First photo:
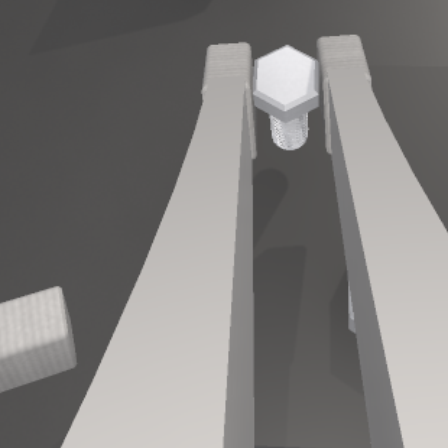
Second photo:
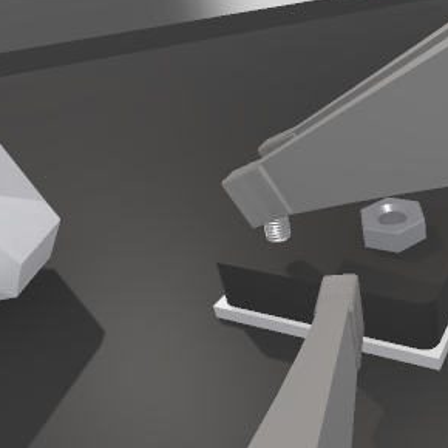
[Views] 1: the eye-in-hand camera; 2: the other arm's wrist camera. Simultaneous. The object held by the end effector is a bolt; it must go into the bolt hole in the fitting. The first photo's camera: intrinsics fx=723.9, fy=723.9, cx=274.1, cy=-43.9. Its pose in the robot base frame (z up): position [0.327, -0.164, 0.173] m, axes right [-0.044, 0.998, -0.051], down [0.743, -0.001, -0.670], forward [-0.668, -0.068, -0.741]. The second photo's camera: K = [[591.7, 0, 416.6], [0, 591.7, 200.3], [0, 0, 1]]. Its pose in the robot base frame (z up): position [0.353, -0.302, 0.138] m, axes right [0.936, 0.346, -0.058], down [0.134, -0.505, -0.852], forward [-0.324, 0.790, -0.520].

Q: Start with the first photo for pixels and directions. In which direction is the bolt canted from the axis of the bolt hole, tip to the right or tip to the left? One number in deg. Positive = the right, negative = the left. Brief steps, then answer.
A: Tip at (290, 133)
20 mm back along its center line: (286, 89)
If it were straight, that would be at (286, 84)
The difference has a component of 0.9 px to the right
At about 5.1 px/mm, that's 0.9 / 5.1 = 0.2 mm
Its upper end leans asin(0.2 / 20) = 1° that way, so its tip points to the left
Answer: -1
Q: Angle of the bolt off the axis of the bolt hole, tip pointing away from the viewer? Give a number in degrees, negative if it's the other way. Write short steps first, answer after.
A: If it were straight, the bolt would be seen about 28° from end-on
It's seen about 25° from end-on
Its upper end leans 28 - 25 = 3° toward the viewer, so its tip points away from the viewer
Answer: 3
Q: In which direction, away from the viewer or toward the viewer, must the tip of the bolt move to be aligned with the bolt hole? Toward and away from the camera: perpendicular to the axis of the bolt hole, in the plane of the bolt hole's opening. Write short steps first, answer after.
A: The first photo: tip at (290, 133), bolt hole at (404, 284)
The second photo: tip at (278, 235), bolt hole at (391, 214)
Let g be the gap along the axis, d the offset away from the first photo's camera, and s the offset to the right in the first photo
s ≈ -24.2 mm
In the first photo it looks 21.0 mm out along the axis: 0.32 g + 0.92 d + 0.24 s = 21.0
In the second photo it looks -3.5 mm out along the axis: 0.84 g + 0.26 d + 0.47 s = -3.5
Solving: g = 0.4 mm, d = 29.0 mm
Answer: Toward
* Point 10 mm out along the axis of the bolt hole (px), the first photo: (409, 265)
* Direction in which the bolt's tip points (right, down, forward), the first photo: [0.05, 0.63, 0.78]
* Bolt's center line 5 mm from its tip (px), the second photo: (276, 223)
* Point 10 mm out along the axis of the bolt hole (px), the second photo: (389, 188)
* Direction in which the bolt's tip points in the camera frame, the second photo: [0.00, 0.85, 0.53]
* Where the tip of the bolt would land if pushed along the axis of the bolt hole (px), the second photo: (278, 236)
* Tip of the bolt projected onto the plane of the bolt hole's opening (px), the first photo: (290, 134)
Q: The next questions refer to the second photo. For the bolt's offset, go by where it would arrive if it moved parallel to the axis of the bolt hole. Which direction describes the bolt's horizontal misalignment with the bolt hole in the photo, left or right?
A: Left
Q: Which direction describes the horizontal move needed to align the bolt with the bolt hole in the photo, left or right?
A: Right
